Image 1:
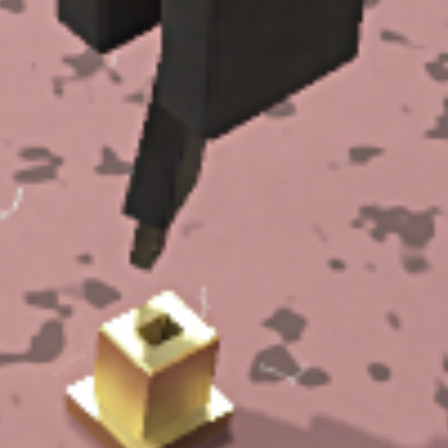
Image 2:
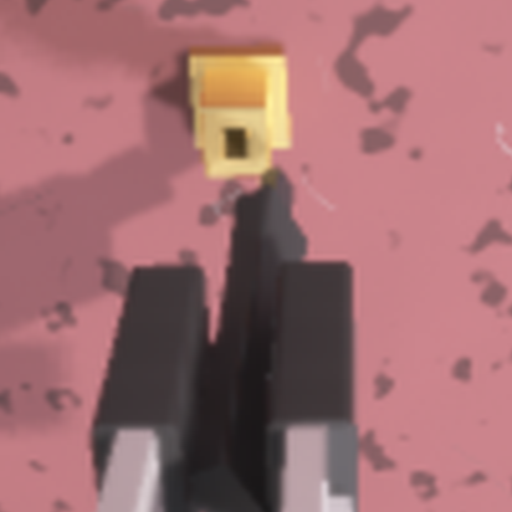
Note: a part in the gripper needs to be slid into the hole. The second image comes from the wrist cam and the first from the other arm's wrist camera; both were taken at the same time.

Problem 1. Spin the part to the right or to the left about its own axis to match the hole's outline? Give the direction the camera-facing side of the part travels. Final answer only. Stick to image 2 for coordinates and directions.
Right

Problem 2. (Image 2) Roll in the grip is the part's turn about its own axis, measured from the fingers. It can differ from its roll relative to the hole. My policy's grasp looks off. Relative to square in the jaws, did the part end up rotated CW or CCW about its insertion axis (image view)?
CCW

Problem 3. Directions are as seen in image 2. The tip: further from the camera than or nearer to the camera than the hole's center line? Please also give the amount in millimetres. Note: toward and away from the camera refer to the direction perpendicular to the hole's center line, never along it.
Further, 1 mm

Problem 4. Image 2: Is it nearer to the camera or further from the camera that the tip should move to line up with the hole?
Nearer

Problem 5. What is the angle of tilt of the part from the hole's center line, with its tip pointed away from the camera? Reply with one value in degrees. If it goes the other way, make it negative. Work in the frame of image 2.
-2

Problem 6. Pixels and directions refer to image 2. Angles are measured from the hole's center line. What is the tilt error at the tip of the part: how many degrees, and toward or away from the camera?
2° toward the camera

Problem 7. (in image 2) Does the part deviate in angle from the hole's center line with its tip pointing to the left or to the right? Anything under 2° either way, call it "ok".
Right

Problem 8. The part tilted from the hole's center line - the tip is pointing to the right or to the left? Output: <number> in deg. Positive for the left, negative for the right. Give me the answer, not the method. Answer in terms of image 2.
-3

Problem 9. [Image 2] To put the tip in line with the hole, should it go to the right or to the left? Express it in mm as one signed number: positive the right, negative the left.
-6

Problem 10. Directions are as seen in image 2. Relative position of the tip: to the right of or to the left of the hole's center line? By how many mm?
Right, 6 mm
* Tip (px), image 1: (145, 260)
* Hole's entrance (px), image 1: (160, 330)
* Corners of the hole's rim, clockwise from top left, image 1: (134, 329), (166, 312), (186, 330), (153, 347)
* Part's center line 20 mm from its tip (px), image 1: (174, 132)
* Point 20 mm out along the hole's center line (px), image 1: (179, 201)
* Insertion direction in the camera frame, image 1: [0.01, 0.74, 0.68]
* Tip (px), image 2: (279, 176)
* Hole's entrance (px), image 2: (234, 144)
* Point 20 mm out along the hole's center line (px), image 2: (225, 225)
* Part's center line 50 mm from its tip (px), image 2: (238, 435)
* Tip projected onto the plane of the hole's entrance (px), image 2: (280, 157)
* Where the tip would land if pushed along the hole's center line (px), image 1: (141, 291)
